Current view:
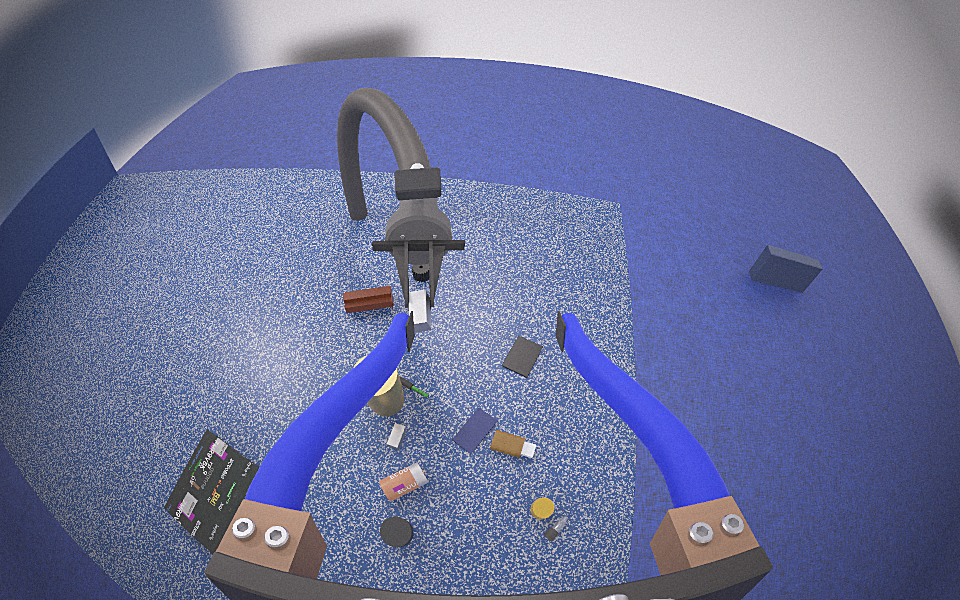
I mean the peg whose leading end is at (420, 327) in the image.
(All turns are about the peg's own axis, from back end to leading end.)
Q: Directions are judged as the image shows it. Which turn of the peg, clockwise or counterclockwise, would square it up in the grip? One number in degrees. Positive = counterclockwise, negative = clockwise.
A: -16
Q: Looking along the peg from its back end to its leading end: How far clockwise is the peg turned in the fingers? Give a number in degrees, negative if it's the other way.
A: 16
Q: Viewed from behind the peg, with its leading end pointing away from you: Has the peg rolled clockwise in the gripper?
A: Yes
